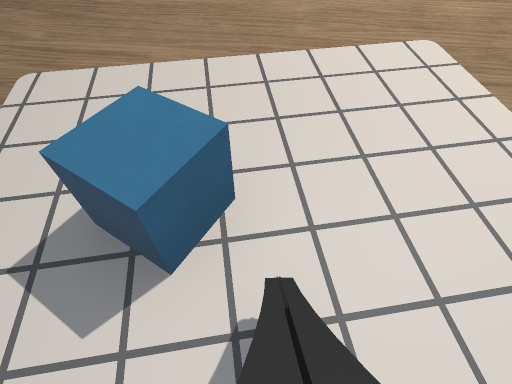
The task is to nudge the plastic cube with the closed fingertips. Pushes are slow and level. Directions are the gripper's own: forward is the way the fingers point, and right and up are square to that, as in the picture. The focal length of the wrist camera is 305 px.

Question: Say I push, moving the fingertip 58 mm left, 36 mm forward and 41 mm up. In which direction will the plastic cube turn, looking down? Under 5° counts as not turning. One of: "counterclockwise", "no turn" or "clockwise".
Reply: no turn
